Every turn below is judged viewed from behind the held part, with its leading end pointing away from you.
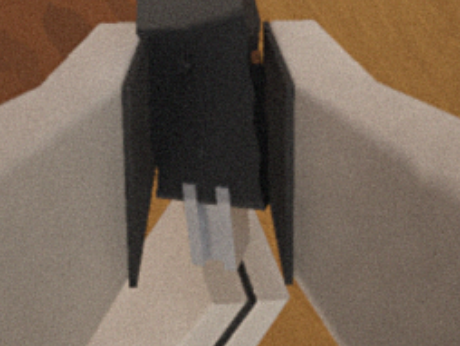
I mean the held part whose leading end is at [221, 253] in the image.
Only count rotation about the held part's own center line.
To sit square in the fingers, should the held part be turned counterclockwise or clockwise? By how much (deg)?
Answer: counterclockwise, 21°
